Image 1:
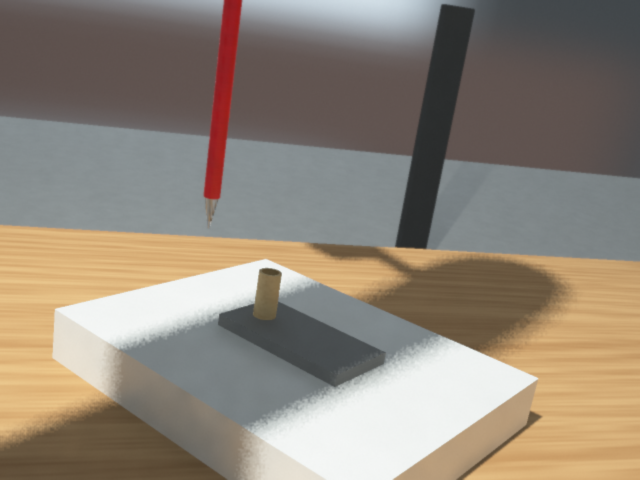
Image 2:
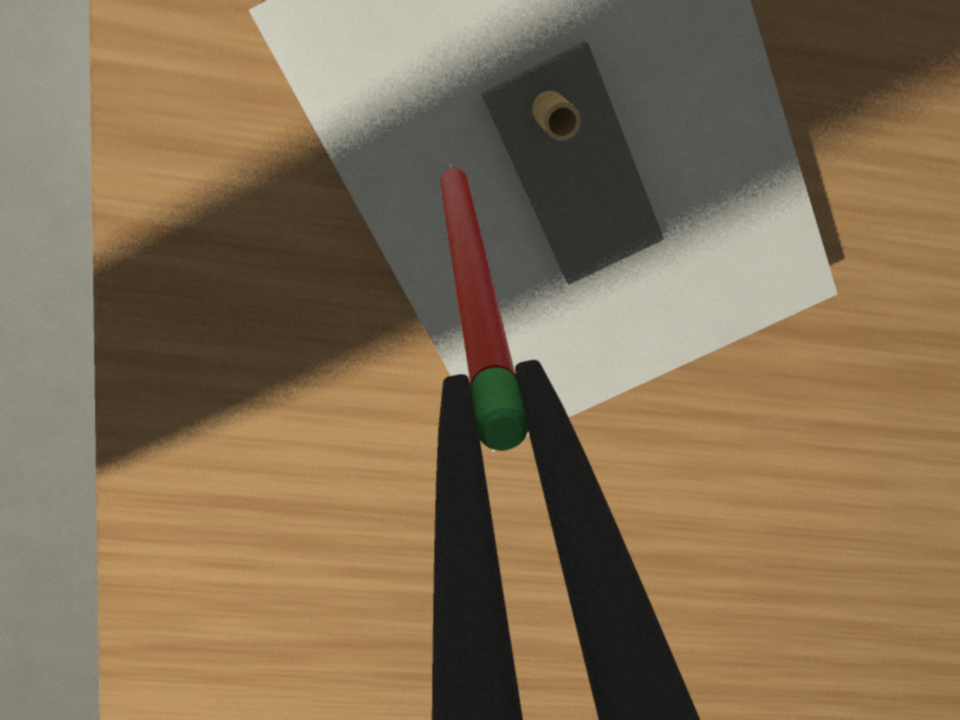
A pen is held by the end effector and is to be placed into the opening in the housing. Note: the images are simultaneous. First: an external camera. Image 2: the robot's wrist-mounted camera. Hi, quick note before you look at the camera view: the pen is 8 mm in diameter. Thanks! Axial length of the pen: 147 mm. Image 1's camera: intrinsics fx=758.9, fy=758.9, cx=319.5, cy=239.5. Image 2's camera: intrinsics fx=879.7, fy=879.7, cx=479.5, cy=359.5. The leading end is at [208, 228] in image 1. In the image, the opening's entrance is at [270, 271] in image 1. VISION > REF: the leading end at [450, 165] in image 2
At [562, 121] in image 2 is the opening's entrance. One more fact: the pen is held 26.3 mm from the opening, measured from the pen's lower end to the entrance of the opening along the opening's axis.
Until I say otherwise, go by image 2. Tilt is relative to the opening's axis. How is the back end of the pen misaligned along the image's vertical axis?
Tilted down
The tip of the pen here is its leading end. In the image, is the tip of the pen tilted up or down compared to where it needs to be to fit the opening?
up
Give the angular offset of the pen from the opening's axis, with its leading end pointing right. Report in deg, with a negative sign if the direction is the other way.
1
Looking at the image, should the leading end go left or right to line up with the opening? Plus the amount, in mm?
Right, 39.0 mm
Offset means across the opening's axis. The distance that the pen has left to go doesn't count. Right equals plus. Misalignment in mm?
-39.0 mm
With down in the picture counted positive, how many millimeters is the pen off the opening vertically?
7.3 mm
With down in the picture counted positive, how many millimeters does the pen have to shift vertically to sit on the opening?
-7.3 mm
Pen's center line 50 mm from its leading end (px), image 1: [219, 126]
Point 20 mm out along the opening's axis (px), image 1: [275, 235]
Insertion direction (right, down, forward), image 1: [-0.15, 0.94, 0.30]
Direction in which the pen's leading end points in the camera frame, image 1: [-0.15, 0.93, 0.35]
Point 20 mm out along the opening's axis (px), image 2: [574, 134]
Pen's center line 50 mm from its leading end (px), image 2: [461, 221]
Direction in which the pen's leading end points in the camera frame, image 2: [-0.09, -0.48, 0.88]
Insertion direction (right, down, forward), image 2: [-0.11, -0.43, 0.90]
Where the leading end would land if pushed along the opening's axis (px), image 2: [444, 146]
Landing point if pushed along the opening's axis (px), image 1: [202, 279]
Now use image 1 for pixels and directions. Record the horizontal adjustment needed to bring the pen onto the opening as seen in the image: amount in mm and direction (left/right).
33.4 mm right
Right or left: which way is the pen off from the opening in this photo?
It's off to the left.
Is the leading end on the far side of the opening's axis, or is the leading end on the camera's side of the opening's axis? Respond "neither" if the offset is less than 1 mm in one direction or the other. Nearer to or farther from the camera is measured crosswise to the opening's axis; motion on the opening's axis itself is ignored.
Camera's side
